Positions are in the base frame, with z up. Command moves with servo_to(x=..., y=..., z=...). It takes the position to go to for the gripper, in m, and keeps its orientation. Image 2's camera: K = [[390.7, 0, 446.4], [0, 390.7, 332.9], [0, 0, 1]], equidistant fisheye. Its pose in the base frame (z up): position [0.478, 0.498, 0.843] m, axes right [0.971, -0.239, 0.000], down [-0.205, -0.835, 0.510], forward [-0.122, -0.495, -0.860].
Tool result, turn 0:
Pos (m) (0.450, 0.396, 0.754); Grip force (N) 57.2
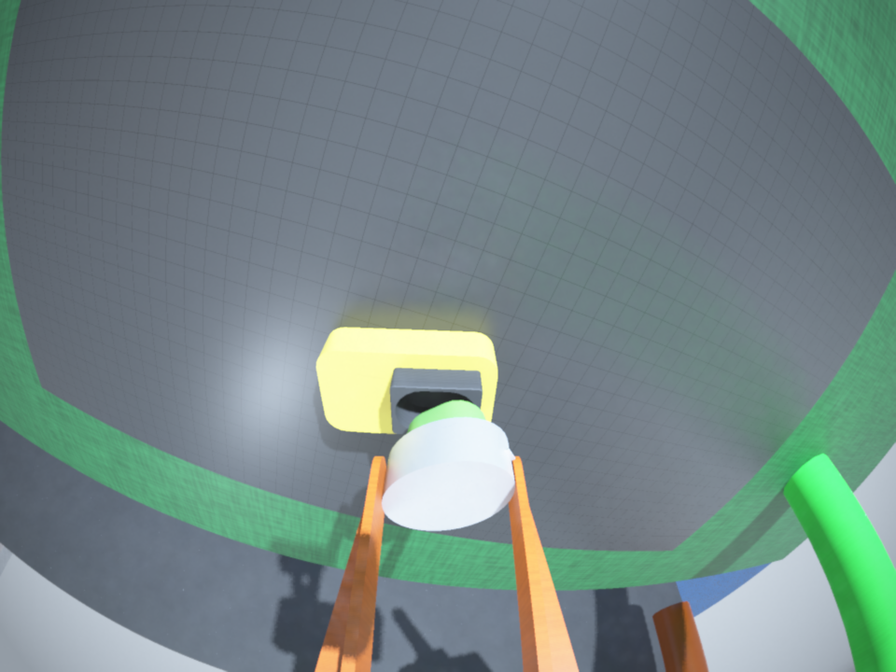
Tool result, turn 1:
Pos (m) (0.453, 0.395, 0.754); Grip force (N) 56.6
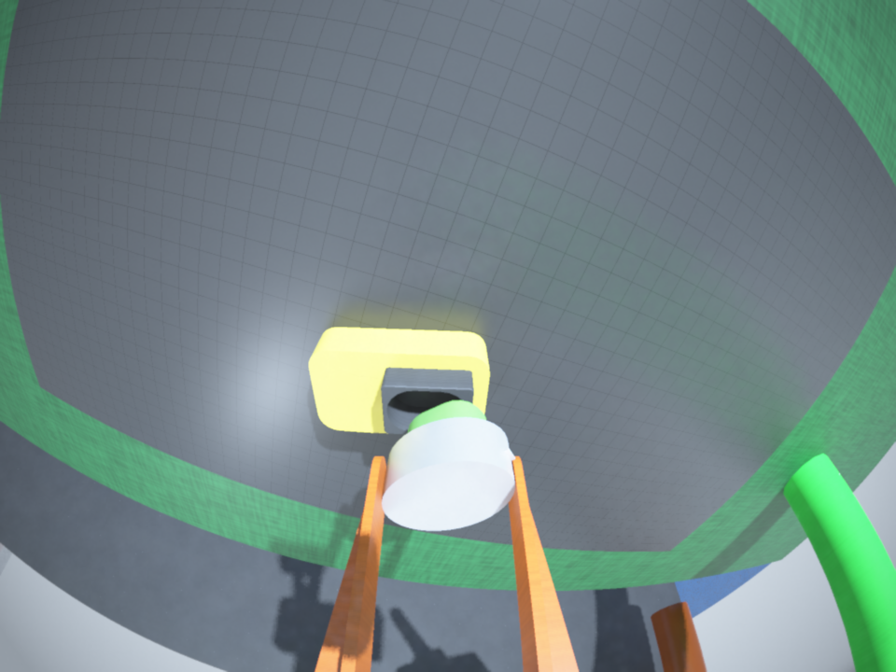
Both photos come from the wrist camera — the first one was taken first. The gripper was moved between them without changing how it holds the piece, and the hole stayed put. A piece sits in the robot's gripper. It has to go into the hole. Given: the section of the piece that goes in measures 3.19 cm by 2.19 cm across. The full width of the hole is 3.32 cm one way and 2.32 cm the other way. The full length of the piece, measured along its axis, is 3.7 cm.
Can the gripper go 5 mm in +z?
servo_to(x=0.453, y=0.395, z=0.759)
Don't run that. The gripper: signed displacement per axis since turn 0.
(0.003, -0.001, 0.000)
